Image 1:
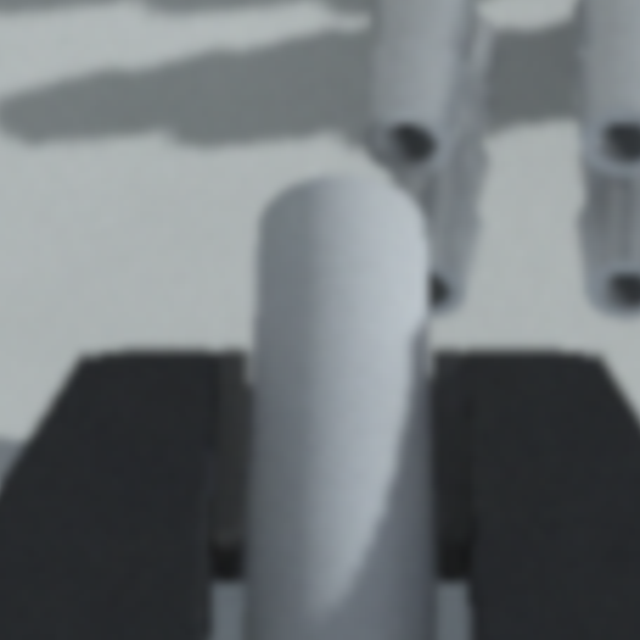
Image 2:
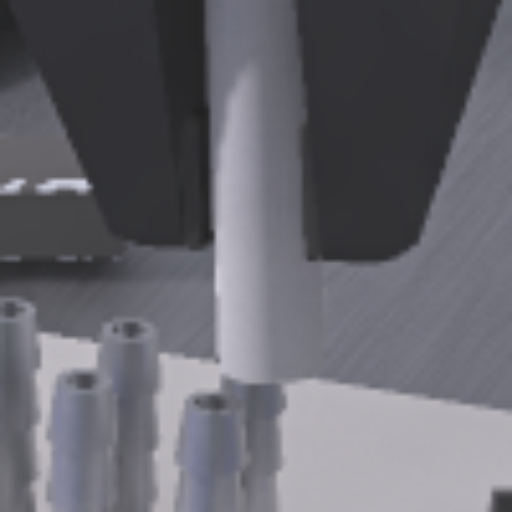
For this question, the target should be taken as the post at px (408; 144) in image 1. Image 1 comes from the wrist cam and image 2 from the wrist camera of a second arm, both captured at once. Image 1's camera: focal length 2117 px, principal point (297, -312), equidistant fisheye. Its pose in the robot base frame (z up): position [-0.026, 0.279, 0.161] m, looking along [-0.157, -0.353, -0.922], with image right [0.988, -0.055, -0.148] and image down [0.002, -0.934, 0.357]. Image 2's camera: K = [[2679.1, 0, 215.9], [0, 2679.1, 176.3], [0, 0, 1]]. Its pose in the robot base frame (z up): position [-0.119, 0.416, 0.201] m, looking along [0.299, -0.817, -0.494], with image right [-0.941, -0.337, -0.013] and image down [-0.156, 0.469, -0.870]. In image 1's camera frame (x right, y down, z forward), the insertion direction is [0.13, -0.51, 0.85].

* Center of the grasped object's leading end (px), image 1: (341, 226)
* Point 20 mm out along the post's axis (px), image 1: (376, 372)
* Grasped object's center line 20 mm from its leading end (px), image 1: (340, 473)
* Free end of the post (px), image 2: (213, 403)
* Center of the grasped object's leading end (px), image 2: (272, 368)
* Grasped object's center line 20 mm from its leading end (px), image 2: (266, 181)
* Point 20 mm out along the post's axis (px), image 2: (220, 221)
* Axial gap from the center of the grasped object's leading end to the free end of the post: 2 mm
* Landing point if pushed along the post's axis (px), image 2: (271, 389)
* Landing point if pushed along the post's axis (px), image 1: (345, 201)
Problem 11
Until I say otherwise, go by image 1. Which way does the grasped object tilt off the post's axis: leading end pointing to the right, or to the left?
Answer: Left
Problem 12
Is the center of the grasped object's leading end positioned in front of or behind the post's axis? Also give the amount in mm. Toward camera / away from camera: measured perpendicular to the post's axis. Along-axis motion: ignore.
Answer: 6 mm behind
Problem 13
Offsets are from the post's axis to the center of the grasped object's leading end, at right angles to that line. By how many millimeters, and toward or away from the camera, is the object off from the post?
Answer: 6 mm away from the camera.
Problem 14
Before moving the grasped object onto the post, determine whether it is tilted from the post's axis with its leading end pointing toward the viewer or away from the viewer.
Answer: Toward
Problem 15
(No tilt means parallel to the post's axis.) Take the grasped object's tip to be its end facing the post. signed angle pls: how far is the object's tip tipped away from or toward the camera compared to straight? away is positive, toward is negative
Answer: -3°
